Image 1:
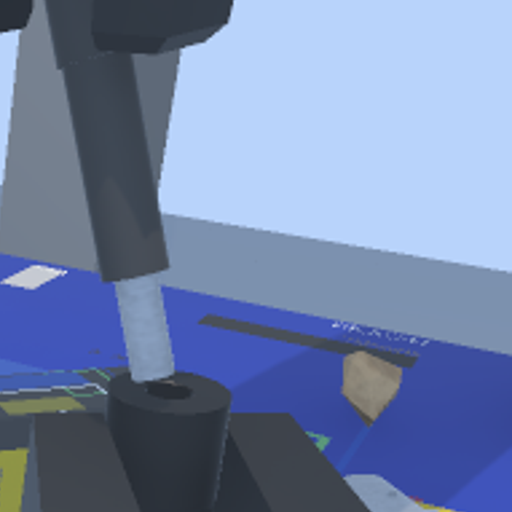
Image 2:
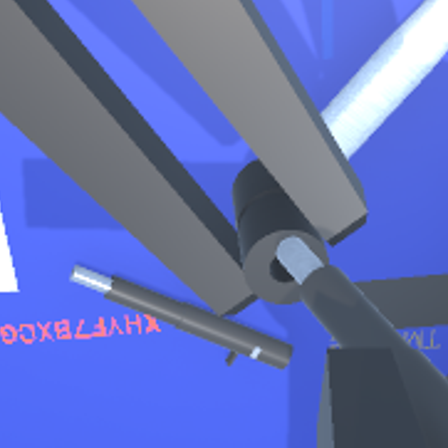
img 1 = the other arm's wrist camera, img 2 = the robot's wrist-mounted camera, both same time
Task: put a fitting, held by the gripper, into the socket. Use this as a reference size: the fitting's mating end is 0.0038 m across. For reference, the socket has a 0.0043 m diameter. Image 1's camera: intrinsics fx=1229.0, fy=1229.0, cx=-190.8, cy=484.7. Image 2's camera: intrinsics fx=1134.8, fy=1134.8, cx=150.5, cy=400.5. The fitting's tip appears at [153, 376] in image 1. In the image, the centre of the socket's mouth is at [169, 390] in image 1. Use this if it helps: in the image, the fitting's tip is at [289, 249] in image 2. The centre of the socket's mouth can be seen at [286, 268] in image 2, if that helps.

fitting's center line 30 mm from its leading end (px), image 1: [91, 31]
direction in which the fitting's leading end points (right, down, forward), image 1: [0.23, 0.95, 0.20]
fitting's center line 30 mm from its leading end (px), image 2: [409, 386]
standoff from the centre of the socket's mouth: 2.7 mm
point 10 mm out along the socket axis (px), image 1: [183, 286]
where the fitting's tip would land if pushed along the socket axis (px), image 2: [286, 238]
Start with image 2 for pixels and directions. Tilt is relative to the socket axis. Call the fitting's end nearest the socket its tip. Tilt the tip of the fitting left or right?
Right
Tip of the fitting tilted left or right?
Left
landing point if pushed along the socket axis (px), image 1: [150, 404]
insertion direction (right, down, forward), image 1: [0.00, 0.90, 0.44]
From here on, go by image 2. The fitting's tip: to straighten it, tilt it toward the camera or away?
Away, by 7°.
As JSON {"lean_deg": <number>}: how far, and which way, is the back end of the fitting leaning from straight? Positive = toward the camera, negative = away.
{"lean_deg": -7}
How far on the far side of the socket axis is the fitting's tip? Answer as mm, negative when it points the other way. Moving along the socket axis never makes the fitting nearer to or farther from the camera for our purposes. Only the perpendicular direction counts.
-4.2
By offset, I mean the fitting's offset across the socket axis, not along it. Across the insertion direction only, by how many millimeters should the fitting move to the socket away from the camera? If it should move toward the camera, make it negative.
+4.2 mm
